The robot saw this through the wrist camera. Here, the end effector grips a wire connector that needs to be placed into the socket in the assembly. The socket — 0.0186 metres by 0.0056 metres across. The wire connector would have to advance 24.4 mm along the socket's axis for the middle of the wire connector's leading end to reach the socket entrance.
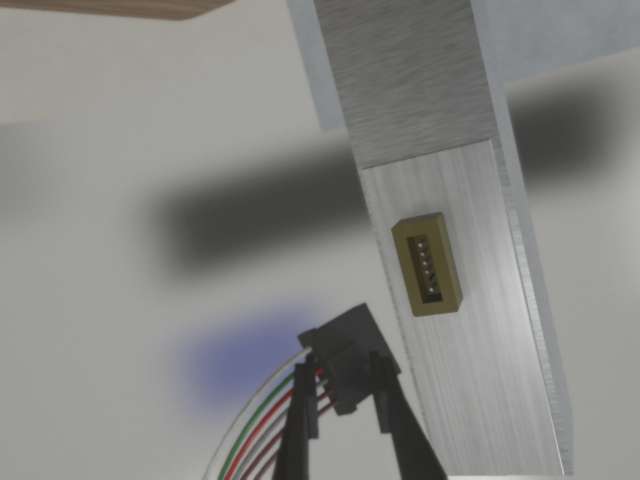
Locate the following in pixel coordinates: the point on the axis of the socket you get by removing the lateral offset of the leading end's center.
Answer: (401, 303)

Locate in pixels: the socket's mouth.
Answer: (424, 269)

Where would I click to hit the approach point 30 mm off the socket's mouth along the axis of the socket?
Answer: (395, 313)

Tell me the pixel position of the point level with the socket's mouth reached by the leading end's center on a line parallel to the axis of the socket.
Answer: (403, 300)

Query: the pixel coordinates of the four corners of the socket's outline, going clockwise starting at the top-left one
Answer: (405, 237), (426, 233), (443, 301), (422, 303)

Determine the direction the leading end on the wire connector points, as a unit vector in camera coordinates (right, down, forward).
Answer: [0.73, -0.33, 0.60]

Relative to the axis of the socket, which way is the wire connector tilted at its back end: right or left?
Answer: left

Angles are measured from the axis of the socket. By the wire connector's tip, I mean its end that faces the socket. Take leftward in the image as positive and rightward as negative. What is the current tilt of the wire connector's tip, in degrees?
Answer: -25°

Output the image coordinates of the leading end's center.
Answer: (378, 338)

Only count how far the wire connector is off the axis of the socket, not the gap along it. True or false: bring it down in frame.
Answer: False

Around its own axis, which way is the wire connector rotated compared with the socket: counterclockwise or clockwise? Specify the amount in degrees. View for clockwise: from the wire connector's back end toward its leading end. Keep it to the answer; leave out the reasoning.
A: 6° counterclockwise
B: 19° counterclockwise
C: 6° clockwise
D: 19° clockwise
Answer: B

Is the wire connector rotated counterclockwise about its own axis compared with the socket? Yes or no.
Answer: yes

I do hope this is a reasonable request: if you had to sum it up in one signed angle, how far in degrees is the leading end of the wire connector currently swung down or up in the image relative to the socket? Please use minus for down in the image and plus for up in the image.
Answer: +8°

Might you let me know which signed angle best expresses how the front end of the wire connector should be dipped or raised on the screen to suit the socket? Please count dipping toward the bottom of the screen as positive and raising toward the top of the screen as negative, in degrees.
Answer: +8°
